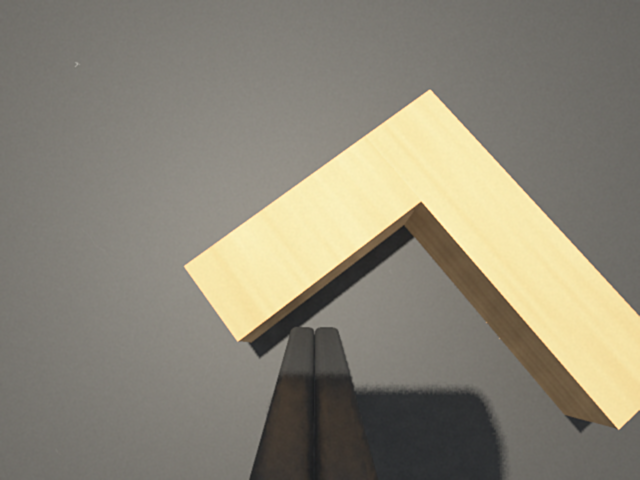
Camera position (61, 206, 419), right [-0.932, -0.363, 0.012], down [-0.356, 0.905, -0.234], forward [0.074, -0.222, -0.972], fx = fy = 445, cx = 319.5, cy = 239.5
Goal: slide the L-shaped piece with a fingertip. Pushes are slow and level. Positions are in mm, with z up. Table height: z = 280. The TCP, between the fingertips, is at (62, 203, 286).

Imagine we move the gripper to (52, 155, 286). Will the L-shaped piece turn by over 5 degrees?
Yes

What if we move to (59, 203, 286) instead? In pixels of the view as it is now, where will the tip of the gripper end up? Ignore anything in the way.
(325, 339)

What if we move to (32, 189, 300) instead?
(439, 327)
